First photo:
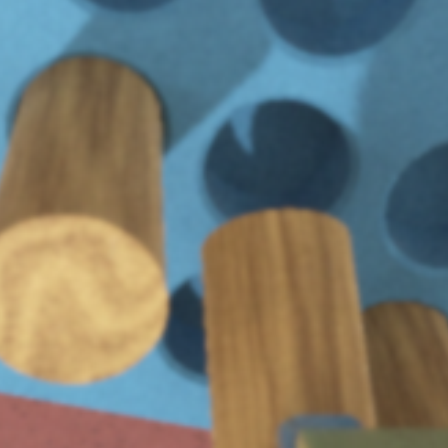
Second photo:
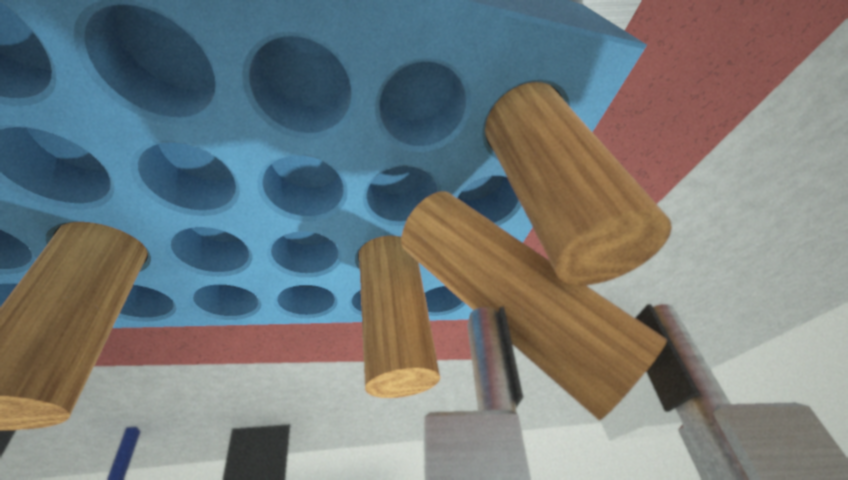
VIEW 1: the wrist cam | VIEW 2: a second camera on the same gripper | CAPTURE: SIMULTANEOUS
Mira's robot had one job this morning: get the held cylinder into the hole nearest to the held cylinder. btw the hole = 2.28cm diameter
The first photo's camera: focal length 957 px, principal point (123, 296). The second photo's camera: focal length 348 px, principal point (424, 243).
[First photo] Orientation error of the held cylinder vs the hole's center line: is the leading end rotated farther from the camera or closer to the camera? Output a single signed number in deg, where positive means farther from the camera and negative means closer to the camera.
-32
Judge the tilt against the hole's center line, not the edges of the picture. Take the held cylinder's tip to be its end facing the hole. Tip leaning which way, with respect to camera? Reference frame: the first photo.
Toward the camera.
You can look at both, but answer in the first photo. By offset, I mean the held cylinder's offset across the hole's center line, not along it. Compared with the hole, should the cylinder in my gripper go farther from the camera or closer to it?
It should go closer to the camera.
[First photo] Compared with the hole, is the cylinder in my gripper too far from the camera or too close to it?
It's too far from the camera.
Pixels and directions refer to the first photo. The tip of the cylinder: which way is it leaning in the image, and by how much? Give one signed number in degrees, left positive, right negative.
-7°
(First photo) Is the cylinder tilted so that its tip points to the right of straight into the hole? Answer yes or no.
yes
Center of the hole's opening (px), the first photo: (277, 172)
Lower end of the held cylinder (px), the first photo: (274, 247)
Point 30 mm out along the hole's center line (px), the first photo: (306, 273)
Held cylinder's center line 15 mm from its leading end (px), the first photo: (284, 341)
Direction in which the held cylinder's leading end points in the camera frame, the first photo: [-0.02, -0.90, 0.43]
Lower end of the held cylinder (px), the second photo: (429, 223)
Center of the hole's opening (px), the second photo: (402, 198)
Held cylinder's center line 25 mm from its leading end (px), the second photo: (492, 272)
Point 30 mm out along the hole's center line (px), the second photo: (416, 273)
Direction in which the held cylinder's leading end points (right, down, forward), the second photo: [-0.66, -0.54, 0.51]
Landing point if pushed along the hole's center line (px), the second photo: (423, 199)
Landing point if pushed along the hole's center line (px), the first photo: (266, 211)
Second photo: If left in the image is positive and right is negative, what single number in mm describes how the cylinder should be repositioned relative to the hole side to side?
+6 mm
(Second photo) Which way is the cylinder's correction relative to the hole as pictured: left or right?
Left
